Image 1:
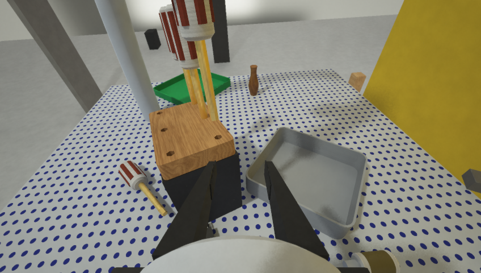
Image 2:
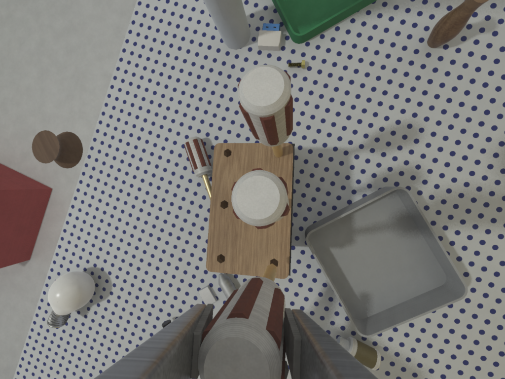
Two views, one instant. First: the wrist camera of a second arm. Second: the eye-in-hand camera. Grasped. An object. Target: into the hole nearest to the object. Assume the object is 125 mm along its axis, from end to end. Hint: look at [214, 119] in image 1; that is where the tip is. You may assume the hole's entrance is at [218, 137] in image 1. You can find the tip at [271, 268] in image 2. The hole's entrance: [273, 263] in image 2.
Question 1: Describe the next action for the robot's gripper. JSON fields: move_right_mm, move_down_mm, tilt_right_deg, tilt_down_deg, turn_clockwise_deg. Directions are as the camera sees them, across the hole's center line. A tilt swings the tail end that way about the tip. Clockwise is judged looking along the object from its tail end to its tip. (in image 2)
{"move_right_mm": 0.0, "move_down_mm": 0.0, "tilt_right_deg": 0, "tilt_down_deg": 0, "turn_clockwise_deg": 0}

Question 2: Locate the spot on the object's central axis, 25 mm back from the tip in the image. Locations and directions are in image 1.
[210, 95]

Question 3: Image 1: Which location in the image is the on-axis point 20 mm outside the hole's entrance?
[214, 120]

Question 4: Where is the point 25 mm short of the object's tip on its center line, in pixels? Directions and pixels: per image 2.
[269, 276]

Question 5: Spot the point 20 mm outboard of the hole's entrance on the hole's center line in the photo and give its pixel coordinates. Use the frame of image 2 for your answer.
[272, 268]

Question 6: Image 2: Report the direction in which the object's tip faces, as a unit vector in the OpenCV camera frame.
[0.16, 0.10, 0.98]

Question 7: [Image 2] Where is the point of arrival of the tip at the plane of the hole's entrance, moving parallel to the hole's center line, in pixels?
[273, 263]

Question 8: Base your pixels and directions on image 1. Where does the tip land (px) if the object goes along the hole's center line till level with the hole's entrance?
[218, 137]

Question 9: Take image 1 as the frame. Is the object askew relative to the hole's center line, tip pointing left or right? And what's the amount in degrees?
0.5° left

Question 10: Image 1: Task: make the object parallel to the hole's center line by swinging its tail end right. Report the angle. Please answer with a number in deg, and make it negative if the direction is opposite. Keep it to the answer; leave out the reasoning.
-0.5
